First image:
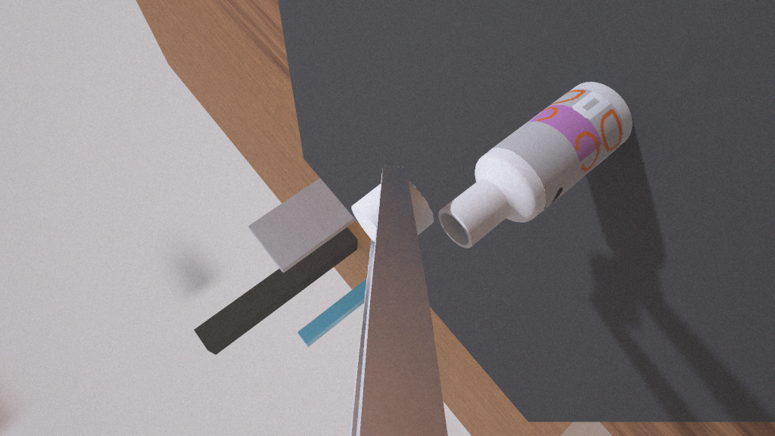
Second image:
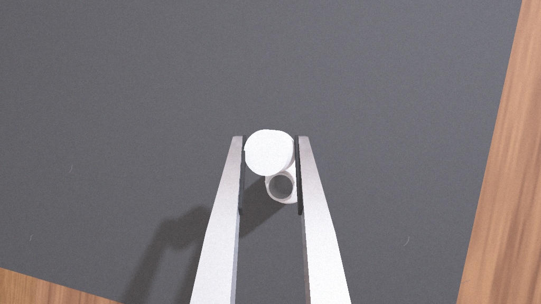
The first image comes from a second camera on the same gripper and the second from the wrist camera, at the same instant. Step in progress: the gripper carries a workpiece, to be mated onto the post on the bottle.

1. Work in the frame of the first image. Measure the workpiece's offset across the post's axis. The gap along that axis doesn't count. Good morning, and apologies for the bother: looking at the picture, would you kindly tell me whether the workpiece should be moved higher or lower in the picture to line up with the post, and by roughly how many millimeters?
Lower, by 12.3 mm
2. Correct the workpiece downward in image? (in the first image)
Yes
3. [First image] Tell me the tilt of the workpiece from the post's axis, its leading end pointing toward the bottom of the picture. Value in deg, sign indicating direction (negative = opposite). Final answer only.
-2
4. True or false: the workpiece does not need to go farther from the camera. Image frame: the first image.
True
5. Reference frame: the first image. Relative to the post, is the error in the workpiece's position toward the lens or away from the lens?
Away from the lens
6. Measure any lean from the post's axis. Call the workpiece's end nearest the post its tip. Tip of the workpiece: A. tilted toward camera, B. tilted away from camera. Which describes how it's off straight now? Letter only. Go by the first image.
A
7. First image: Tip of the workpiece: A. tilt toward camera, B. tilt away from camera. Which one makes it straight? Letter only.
B
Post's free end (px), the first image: (454, 229)
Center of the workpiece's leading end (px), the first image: (413, 198)
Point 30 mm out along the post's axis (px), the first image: (356, 306)
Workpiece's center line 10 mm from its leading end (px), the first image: (383, 222)
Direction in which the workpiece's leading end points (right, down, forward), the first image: [0.76, -0.61, 0.22]
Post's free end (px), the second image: (280, 186)
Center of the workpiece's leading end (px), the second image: (276, 151)
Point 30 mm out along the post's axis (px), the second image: (264, 201)
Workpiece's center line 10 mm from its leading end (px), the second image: (268, 152)
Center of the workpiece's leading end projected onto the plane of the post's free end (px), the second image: (276, 151)
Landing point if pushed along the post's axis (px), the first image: (415, 196)
